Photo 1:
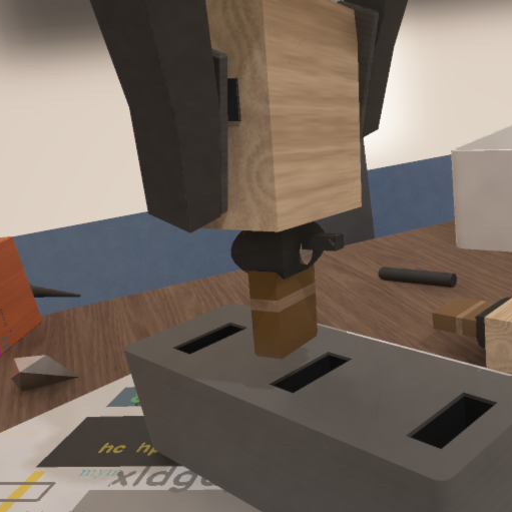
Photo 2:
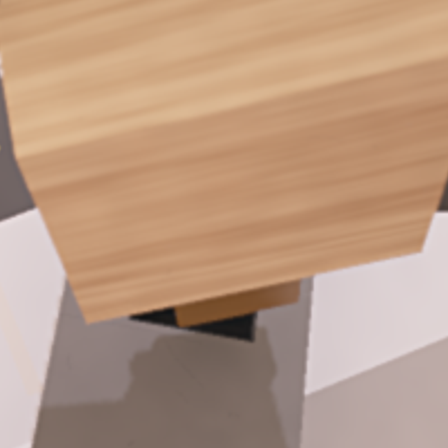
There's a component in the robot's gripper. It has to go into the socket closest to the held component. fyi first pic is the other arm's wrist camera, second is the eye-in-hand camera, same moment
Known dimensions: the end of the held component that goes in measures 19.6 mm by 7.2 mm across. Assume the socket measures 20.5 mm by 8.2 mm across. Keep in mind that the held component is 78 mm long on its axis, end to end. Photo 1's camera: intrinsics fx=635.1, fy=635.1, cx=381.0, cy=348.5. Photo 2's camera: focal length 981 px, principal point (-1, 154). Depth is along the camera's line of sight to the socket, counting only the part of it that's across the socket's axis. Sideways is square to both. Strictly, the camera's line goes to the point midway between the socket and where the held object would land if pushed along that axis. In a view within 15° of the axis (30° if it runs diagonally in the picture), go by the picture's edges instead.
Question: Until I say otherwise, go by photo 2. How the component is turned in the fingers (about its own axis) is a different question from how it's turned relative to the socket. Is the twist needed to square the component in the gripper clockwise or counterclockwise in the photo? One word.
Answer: clockwise
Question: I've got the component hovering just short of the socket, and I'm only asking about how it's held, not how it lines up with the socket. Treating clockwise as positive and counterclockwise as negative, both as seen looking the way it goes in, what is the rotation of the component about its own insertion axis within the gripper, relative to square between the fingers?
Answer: -9°
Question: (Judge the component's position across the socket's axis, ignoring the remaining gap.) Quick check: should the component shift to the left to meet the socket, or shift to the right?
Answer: It should shift to the left.
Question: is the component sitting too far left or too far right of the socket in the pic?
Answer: too far right
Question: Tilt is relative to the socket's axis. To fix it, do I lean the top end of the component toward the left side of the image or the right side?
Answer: Right side
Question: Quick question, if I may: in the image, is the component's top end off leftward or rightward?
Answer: It is off 8° leftward.
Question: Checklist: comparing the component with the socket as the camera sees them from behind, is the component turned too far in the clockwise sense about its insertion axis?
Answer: No
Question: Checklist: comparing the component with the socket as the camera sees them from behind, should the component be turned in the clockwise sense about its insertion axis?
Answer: Yes
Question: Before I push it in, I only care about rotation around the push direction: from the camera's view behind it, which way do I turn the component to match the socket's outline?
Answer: Clockwise
